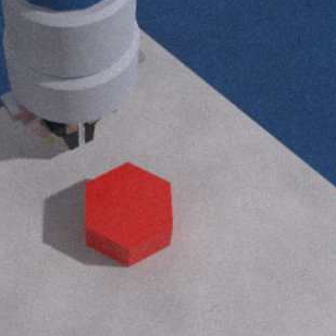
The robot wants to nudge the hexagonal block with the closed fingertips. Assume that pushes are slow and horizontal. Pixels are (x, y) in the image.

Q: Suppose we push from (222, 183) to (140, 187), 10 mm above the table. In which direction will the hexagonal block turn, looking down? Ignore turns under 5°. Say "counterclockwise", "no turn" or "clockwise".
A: counterclockwise
